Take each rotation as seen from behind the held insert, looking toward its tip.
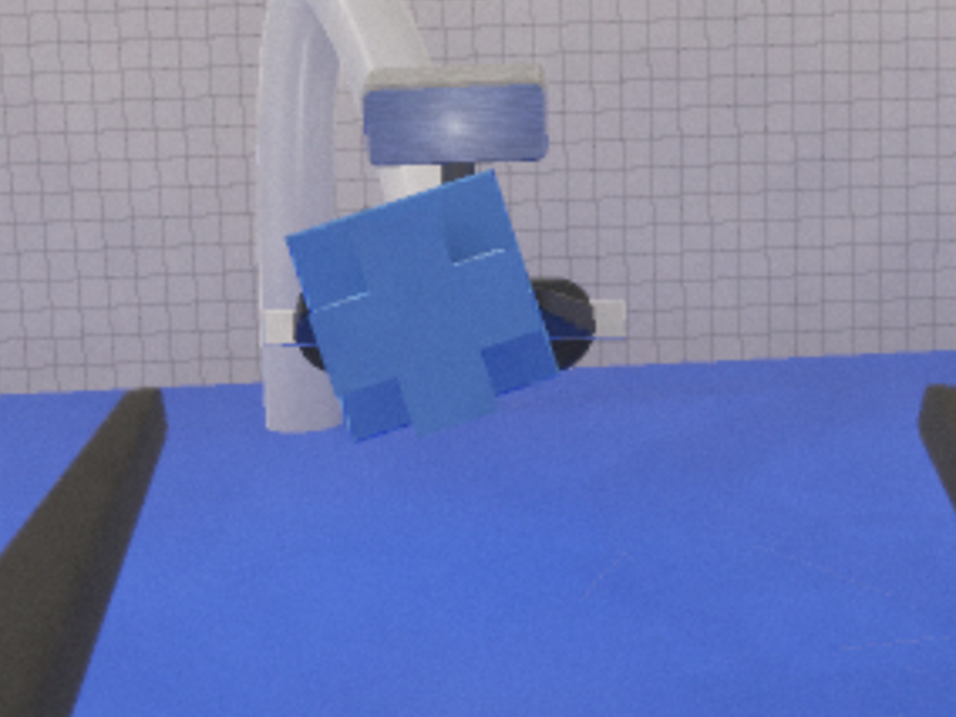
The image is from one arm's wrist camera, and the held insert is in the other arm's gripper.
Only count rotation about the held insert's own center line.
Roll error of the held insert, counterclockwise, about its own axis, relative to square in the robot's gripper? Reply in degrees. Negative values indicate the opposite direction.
-17
